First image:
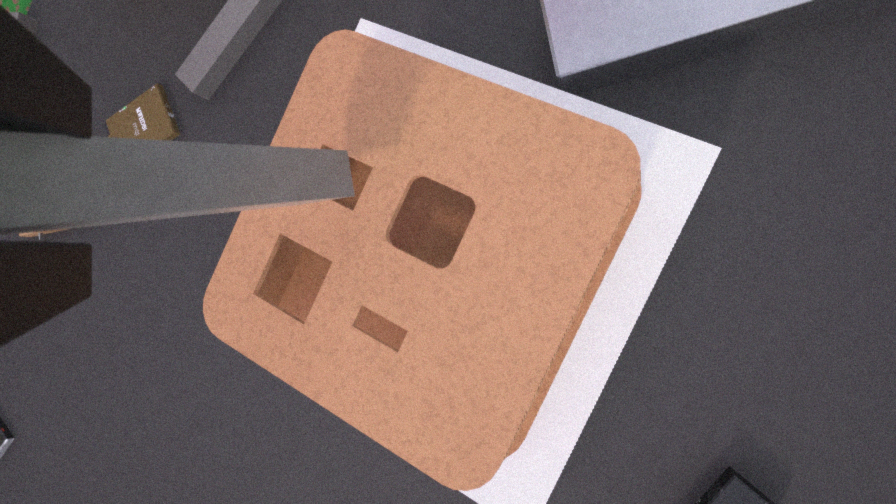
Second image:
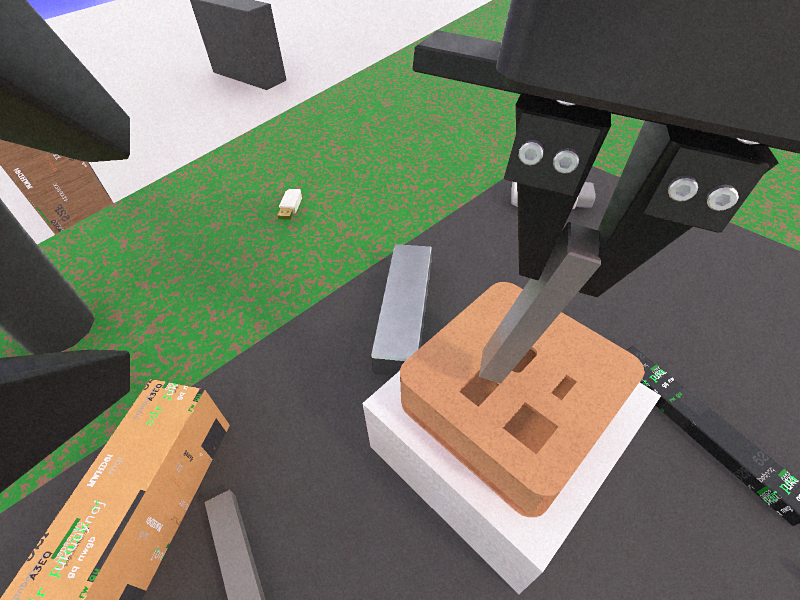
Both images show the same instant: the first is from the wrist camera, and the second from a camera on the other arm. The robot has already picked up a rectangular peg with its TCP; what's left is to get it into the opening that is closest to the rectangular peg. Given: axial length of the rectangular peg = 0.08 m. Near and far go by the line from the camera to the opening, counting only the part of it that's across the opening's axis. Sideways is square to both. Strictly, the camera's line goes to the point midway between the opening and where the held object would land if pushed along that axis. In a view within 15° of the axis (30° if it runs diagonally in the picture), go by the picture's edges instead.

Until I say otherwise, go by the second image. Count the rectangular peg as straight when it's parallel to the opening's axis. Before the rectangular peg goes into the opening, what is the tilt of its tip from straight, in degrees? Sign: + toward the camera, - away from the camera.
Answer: -2°
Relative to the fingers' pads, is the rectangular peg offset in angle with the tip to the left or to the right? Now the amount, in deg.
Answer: Left, 8°
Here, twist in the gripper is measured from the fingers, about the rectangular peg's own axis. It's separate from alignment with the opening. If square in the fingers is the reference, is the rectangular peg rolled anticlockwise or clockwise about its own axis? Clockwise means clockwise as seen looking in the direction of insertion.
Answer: Anticlockwise
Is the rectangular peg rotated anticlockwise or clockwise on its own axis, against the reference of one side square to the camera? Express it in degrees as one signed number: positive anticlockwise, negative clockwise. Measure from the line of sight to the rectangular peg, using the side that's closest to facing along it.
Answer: 24
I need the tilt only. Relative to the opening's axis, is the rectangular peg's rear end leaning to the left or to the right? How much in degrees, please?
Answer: Right, 13°
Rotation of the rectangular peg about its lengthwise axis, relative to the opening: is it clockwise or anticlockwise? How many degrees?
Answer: Anticlockwise, 31°
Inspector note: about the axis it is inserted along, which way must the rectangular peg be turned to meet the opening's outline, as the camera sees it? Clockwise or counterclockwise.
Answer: clockwise
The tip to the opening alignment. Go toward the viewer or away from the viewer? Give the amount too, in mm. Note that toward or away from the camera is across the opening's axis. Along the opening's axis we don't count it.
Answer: Toward, 4 mm
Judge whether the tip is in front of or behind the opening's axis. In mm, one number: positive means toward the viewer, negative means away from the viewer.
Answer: -4
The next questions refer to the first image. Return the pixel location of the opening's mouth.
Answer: (337, 177)
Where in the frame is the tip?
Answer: (325, 178)
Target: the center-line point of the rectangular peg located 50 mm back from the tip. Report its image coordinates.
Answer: (131, 184)
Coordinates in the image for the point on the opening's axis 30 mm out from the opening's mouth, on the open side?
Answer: (260, 144)
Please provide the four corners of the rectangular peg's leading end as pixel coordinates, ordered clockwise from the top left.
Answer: (297, 163), (346, 153), (353, 193), (304, 201)
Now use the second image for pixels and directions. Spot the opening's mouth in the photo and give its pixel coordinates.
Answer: (478, 387)
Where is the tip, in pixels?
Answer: (491, 366)
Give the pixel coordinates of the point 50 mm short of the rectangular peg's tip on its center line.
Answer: (540, 301)
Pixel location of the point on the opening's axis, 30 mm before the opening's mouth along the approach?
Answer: (487, 349)
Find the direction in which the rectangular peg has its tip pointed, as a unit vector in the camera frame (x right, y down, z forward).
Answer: [-0.17, 0.58, 0.80]
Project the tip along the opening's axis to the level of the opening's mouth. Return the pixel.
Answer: (487, 382)
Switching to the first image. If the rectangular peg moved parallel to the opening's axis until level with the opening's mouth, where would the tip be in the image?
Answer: (352, 189)
